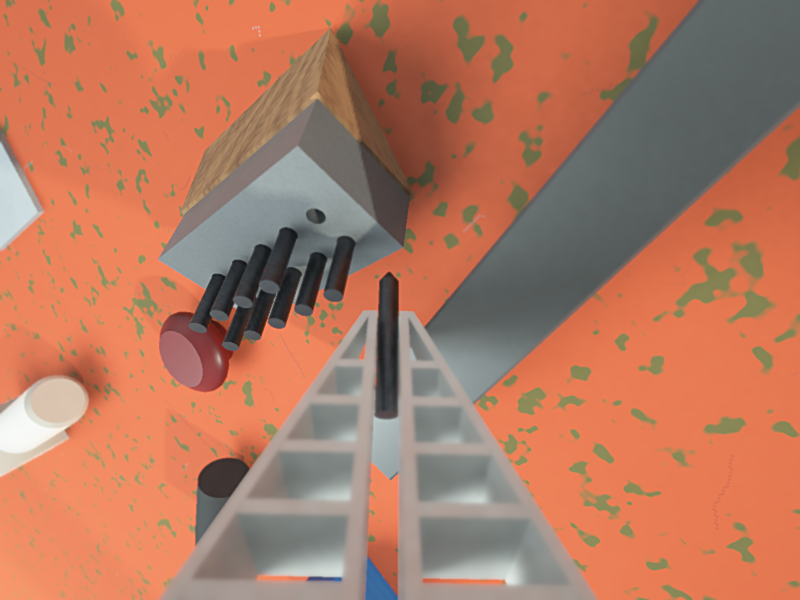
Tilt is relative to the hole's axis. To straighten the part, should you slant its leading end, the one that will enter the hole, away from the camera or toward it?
away
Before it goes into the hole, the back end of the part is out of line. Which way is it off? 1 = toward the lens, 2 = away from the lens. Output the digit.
2
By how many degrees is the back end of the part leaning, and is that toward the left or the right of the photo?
6°, toward the right.
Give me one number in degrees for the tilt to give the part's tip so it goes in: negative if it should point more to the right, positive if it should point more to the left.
-6°
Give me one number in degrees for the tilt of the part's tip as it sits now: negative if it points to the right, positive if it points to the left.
+6°
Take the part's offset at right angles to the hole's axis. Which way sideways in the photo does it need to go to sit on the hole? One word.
left
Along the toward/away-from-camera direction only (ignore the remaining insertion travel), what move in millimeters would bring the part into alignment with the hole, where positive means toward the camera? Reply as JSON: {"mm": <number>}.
{"mm": 2.2}
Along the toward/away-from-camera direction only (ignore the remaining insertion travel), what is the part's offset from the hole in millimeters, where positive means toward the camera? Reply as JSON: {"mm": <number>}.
{"mm": -2.2}
